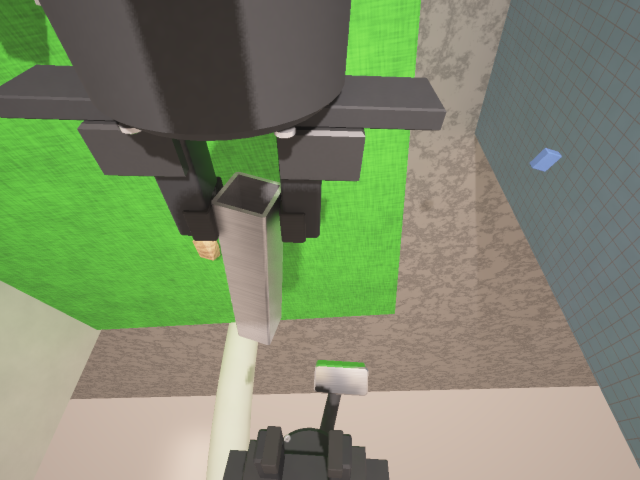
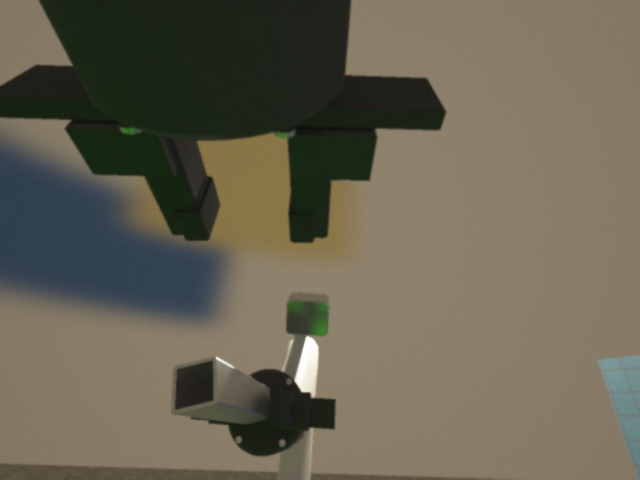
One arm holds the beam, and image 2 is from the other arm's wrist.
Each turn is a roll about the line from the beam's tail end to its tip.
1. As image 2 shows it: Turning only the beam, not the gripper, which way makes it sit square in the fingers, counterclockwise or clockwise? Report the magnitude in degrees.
Clockwise, 16°
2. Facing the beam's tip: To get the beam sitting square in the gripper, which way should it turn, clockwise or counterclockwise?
Clockwise
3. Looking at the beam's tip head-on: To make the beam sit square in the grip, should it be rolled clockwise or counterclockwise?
Clockwise
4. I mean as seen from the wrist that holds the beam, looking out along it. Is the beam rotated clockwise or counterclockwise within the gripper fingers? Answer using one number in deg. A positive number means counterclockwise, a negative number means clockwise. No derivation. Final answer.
-16
